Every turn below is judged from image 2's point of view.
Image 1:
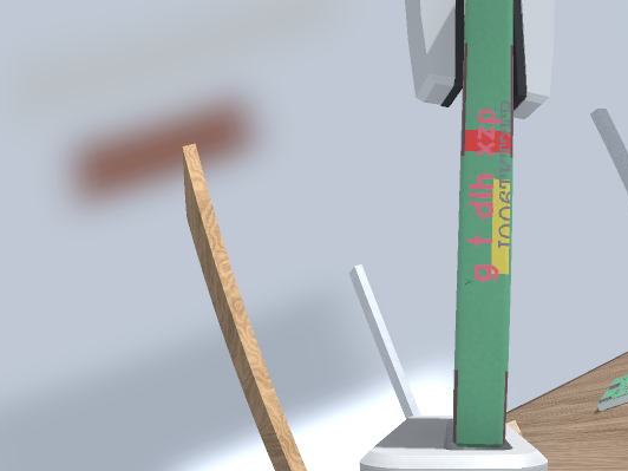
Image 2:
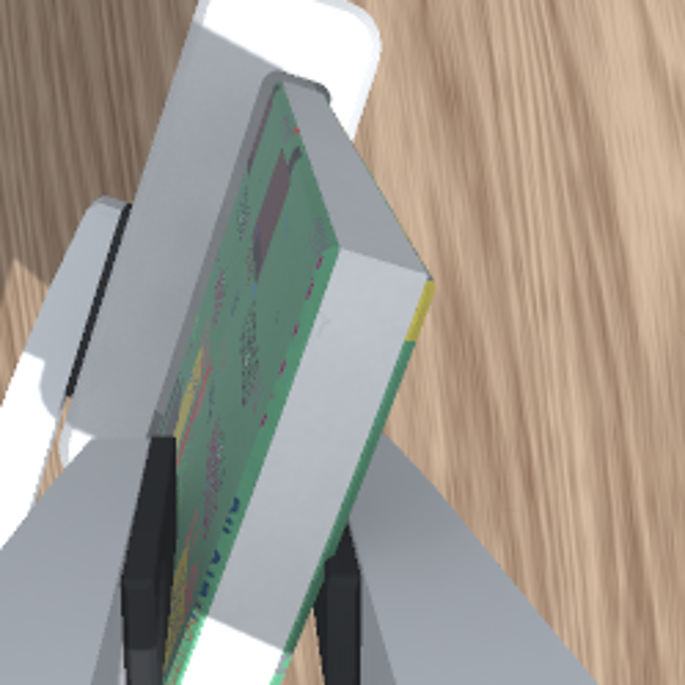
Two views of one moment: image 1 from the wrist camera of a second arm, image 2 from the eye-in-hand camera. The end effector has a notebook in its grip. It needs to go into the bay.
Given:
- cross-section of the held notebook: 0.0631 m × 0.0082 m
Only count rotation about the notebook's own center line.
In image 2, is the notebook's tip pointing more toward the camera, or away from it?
away
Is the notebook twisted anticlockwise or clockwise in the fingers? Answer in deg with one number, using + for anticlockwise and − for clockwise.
-19
